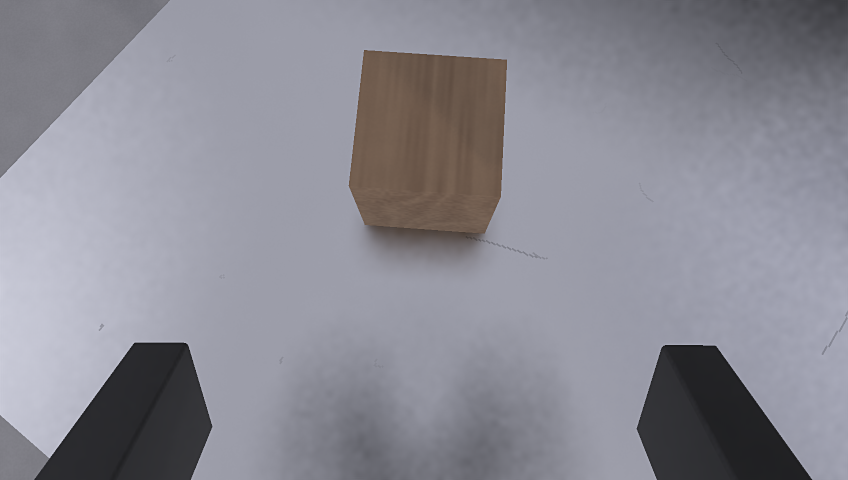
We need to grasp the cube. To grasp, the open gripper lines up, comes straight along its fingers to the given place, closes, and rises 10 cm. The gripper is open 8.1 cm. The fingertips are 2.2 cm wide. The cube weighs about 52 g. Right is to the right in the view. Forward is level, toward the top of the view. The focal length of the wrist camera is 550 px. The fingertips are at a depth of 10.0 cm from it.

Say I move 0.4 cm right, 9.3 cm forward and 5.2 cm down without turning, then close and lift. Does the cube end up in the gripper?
Yes.

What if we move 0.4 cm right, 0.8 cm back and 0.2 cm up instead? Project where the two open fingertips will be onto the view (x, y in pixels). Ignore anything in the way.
(217, 434) and (680, 436)

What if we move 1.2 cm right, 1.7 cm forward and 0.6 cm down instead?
(282, 299) and (690, 301)

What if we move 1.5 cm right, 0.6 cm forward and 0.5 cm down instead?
(295, 356) and (714, 359)

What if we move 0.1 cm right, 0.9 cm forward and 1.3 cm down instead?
(235, 339) and (623, 340)

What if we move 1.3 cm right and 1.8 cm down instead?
(296, 385) and (677, 387)

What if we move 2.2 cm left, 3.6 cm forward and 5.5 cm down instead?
(211, 253) and (486, 255)

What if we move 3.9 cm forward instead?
(219, 183) and (629, 184)

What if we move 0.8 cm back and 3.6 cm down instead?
(257, 415) and (591, 417)
